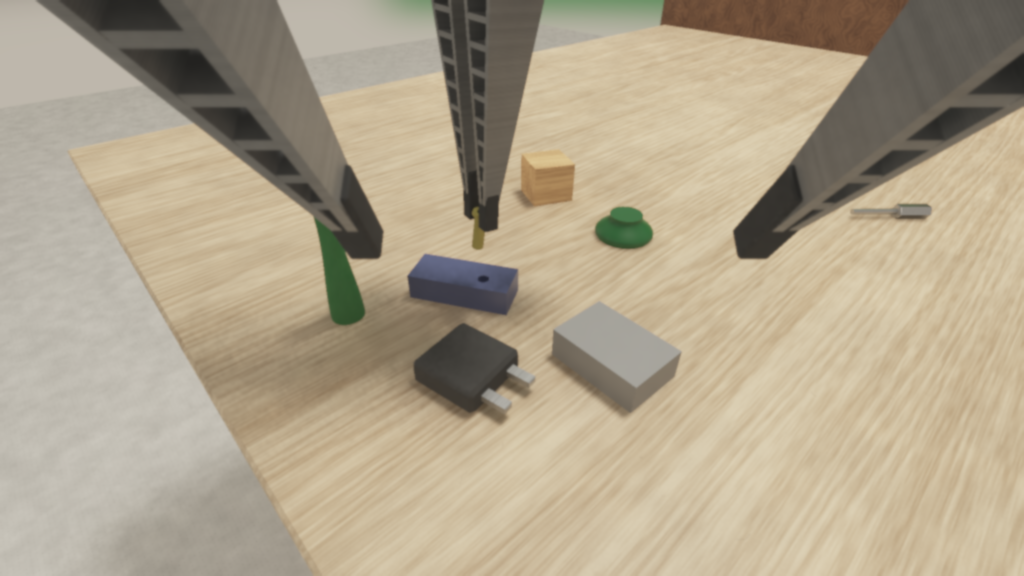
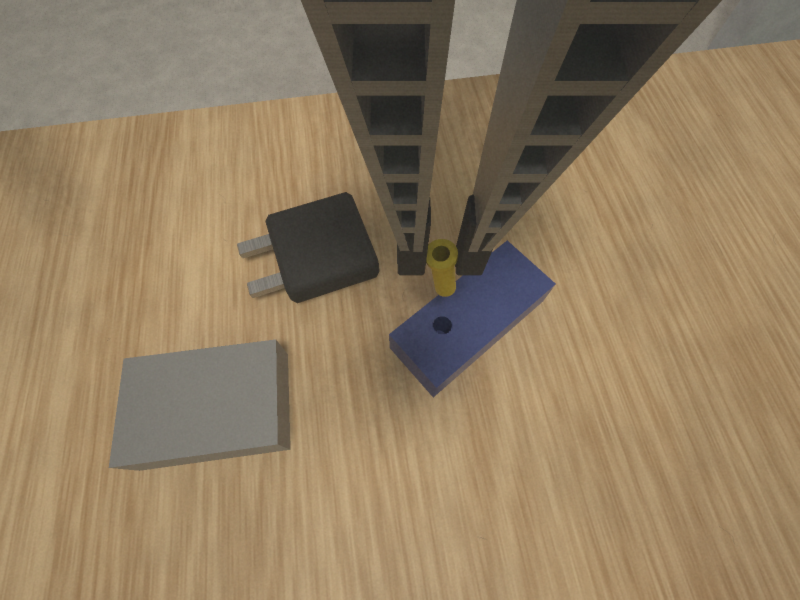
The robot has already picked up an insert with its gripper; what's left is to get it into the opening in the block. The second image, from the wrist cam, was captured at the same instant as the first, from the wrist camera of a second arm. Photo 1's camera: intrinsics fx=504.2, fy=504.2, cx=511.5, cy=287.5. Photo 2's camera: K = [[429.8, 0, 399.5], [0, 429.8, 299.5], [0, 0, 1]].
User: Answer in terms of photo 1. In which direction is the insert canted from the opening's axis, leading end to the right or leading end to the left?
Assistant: left
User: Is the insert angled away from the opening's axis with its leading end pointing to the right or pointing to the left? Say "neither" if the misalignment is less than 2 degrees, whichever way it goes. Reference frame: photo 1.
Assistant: left
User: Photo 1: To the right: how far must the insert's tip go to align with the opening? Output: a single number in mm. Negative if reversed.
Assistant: 2.8
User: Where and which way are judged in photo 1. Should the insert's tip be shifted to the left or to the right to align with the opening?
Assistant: right
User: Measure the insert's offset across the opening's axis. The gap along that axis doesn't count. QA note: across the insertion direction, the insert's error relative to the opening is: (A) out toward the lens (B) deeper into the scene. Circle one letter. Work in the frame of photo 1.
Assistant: A
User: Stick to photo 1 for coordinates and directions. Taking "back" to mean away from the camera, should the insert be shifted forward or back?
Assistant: back
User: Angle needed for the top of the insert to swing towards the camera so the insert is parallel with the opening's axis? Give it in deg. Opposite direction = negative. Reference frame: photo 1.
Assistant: -6
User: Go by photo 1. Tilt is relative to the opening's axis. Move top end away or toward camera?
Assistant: away
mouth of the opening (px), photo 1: (483, 278)
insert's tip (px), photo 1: (477, 246)
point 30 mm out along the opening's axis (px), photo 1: (481, 239)
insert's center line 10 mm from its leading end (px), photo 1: (478, 233)
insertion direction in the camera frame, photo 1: [0.00, 0.80, 0.60]
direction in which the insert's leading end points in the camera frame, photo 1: [-0.13, 0.73, 0.67]
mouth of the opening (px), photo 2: (442, 324)
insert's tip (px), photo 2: (445, 287)
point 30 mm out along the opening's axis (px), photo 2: (450, 293)
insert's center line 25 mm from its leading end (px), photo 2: (441, 254)
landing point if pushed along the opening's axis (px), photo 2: (439, 316)
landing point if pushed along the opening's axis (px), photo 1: (479, 281)
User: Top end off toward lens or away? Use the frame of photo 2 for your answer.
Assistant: toward
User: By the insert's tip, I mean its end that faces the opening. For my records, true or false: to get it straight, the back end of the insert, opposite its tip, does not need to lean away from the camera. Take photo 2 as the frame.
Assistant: False
